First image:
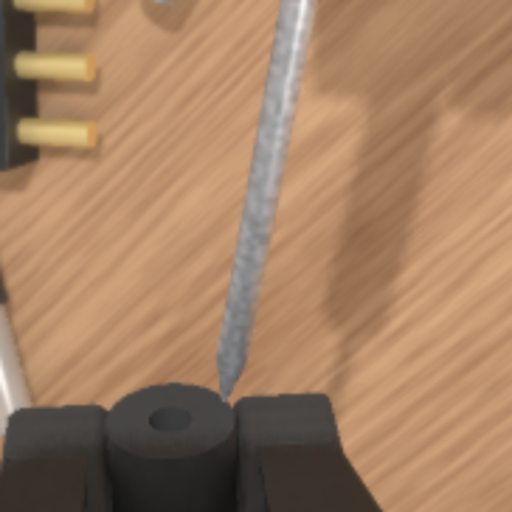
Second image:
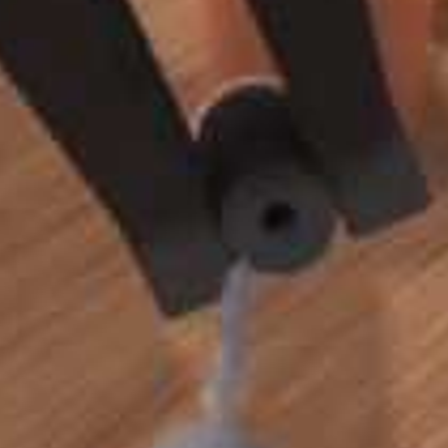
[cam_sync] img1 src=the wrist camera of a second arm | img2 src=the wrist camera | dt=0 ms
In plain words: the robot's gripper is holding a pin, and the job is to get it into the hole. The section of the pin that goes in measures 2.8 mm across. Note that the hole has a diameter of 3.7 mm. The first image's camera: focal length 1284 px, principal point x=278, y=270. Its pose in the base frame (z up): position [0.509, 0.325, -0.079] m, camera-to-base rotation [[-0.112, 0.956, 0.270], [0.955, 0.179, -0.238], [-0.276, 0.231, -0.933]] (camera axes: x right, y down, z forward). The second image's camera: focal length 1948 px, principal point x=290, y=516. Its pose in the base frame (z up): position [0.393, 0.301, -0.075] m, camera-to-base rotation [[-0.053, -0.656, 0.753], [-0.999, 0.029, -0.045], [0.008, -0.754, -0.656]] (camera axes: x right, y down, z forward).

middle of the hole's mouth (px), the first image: x=170, y=419
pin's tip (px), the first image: x=223, y=400
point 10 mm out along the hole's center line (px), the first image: x=165, y=318
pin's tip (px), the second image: x=243, y=259
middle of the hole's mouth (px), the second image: x=279, y=221
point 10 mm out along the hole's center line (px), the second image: x=289, y=255
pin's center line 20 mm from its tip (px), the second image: x=226, y=361
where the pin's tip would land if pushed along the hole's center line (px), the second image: x=243, y=259
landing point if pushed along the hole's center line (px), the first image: x=223, y=402
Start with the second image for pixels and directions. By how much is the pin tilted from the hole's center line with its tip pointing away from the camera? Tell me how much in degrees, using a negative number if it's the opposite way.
-5
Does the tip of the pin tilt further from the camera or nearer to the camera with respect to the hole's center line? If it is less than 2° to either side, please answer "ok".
nearer
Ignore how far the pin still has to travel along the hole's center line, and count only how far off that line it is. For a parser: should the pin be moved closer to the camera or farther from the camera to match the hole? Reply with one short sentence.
It should be moved closer to the camera.
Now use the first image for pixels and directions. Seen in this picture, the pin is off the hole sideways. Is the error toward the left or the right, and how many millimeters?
Toward the right, 4.6 mm
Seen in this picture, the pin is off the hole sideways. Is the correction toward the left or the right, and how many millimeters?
Toward the left, 4.6 mm
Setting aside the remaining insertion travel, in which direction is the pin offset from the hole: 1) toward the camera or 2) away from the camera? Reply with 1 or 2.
2
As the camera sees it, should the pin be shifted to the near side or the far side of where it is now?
the near side
